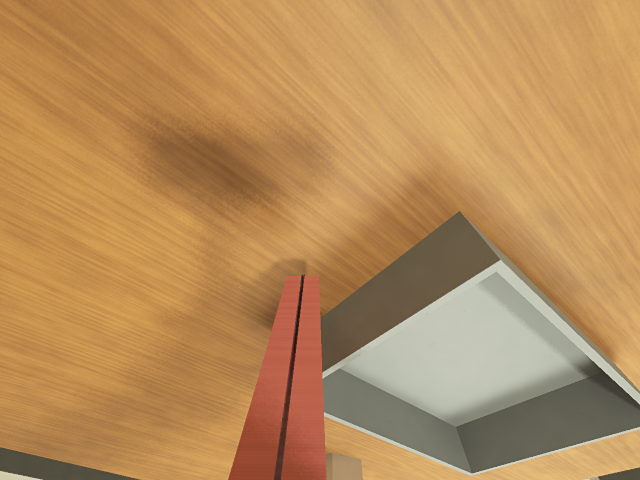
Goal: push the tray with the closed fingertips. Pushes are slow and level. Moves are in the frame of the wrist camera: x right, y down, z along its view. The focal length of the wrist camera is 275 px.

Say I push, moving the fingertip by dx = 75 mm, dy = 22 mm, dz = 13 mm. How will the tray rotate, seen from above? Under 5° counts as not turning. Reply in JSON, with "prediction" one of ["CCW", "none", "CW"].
{"prediction": "CW"}

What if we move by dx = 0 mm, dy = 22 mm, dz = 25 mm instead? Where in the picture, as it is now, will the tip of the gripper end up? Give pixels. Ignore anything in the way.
(306, 316)

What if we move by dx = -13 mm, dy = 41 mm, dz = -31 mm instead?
(260, 414)

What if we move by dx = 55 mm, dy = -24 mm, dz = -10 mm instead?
(430, 232)

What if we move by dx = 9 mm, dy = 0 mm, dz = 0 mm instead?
(323, 284)
